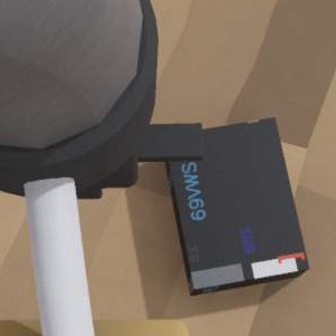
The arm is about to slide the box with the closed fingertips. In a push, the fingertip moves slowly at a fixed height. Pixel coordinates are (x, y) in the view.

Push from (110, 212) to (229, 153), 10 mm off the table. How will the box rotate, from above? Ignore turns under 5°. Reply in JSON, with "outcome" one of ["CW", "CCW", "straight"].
{"outcome": "CW"}
